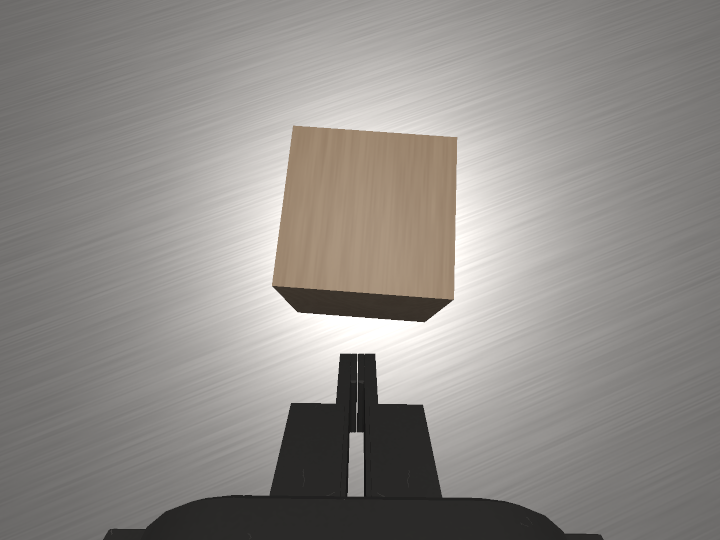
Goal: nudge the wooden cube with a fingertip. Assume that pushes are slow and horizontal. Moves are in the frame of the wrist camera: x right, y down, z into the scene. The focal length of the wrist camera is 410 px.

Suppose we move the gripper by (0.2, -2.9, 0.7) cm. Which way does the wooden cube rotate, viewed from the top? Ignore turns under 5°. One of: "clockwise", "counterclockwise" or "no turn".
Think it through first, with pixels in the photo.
The push goes from (357, 377) to (362, 284).
In the photo, it goes mostly up.
The center of mass is at (367, 236).
The push's line passes through the center of mass.
Pushing up, through the center of mass, slides it with almost no turn.
Answer: no turn

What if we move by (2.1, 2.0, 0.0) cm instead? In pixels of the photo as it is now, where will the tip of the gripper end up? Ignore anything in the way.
(425, 440)

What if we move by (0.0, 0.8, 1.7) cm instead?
(356, 386)

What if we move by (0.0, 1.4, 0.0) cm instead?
(357, 422)

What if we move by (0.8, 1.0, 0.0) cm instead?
(381, 408)

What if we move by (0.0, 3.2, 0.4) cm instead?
(357, 474)

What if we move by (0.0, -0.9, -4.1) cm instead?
(356, 385)
